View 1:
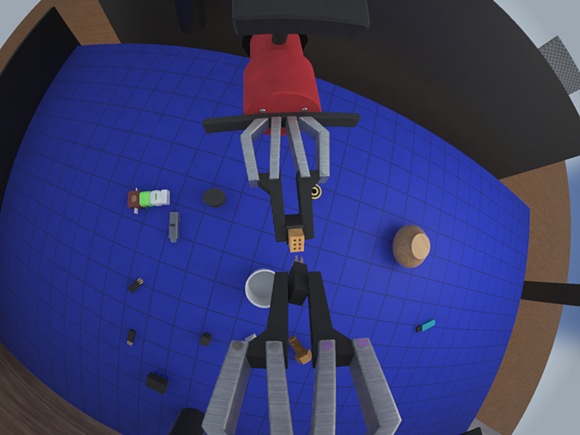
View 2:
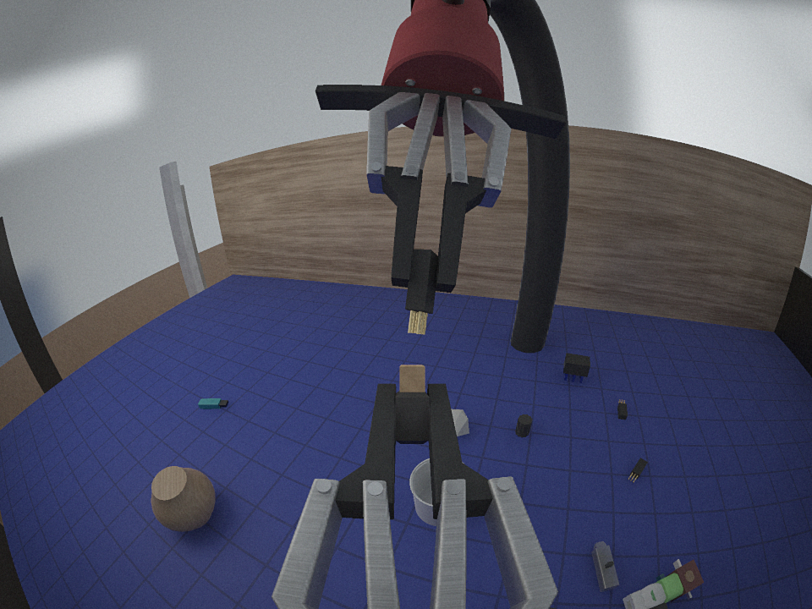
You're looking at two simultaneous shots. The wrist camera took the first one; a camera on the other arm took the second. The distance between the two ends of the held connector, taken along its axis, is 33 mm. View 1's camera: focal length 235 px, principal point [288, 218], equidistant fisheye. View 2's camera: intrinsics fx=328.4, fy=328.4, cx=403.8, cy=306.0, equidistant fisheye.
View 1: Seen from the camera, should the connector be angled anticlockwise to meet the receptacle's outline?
Yes

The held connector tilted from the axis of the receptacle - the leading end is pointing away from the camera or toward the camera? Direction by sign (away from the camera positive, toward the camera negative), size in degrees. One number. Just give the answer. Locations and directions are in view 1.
7

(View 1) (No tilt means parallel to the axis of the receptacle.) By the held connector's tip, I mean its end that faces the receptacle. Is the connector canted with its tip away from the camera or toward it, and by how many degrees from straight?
Tip away from the camera, 7°

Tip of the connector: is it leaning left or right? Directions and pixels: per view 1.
Right.

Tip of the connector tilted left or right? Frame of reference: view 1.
Right

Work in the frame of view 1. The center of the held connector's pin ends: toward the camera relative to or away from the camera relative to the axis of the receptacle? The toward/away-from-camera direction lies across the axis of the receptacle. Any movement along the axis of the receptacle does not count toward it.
Away

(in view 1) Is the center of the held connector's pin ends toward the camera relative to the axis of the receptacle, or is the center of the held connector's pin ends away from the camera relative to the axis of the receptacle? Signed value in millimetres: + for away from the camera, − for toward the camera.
3

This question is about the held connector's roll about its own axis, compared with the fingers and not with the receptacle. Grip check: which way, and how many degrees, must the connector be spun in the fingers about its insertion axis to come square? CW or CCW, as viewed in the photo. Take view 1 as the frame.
CCW 21°
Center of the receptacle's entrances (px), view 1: [297, 244]
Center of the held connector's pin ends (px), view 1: [297, 261]
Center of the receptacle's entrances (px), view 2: [411, 365]
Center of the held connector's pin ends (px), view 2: [416, 333]
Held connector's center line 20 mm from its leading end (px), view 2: [422, 284]
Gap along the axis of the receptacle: 13 mm
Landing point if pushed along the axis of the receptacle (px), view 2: [416, 365]
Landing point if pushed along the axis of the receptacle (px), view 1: [294, 249]
